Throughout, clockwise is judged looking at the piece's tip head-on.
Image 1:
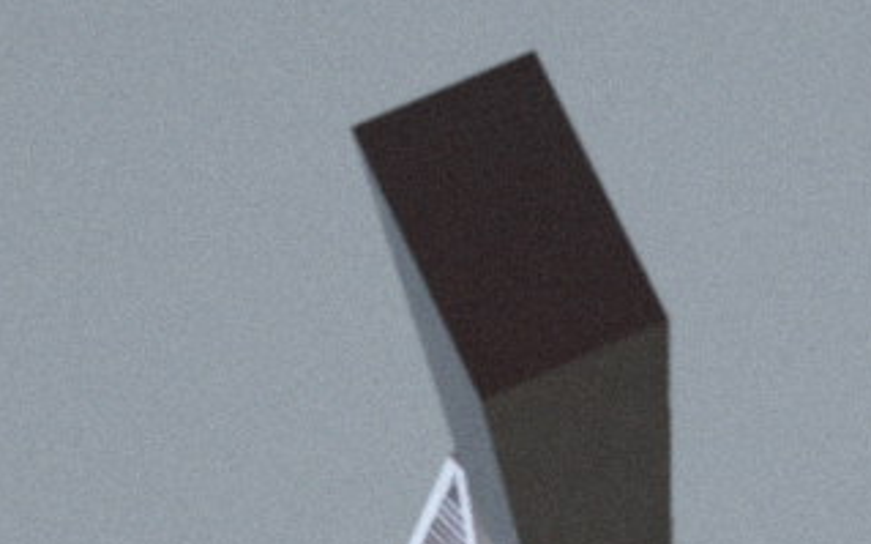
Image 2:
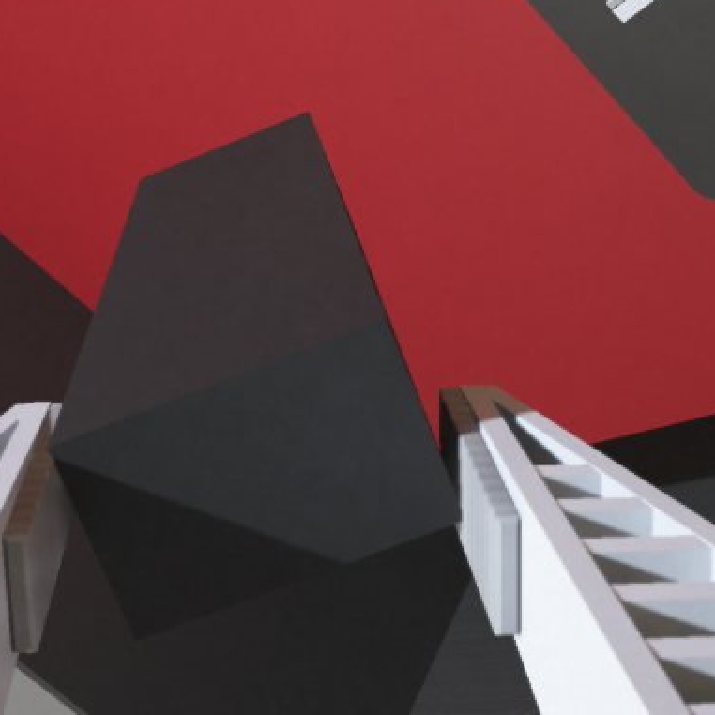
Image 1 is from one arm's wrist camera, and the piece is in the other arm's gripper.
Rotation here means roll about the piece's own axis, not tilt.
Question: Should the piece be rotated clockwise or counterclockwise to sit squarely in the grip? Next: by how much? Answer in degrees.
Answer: Counterclockwise, 20°
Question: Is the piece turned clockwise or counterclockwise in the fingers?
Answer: Clockwise
